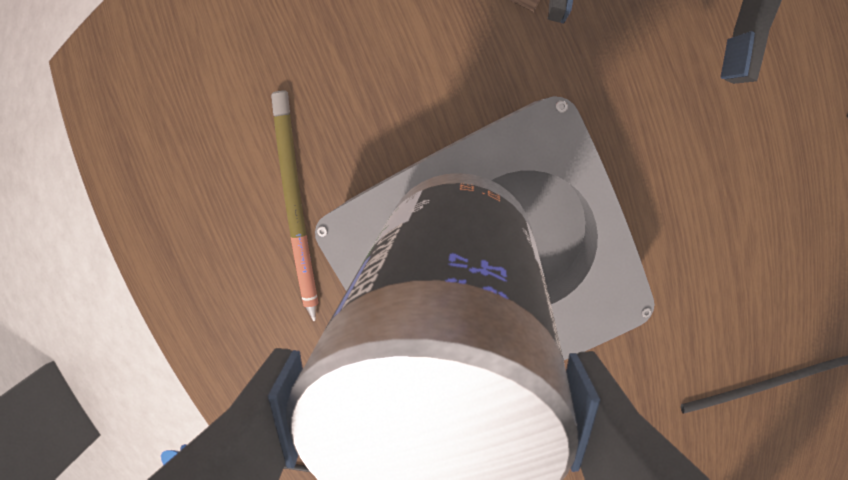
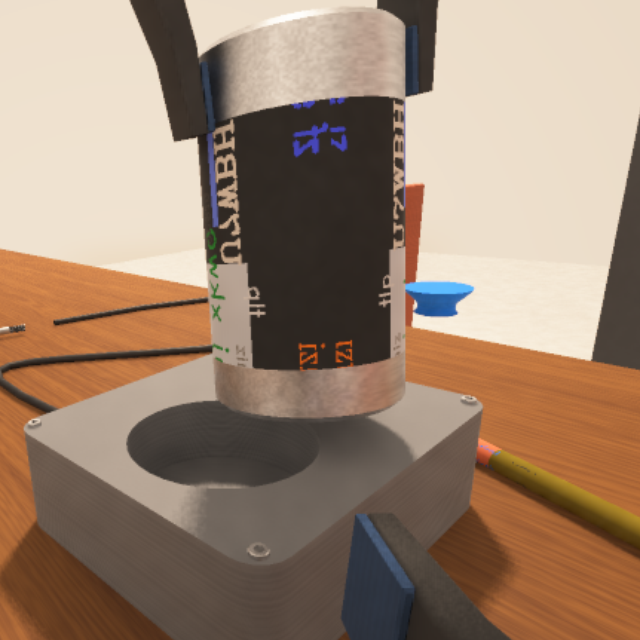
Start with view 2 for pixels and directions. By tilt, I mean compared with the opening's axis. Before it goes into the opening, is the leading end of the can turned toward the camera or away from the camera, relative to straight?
toward

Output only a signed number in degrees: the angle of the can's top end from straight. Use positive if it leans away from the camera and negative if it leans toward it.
6

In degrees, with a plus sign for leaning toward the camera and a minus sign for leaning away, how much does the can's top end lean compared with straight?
-6°

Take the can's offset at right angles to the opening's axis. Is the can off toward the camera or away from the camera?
away from the camera

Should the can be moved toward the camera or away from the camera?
toward the camera

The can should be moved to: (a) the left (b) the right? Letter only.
a

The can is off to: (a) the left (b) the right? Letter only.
b

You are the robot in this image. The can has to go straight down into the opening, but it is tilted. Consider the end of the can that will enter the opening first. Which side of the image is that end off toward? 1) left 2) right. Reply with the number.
2
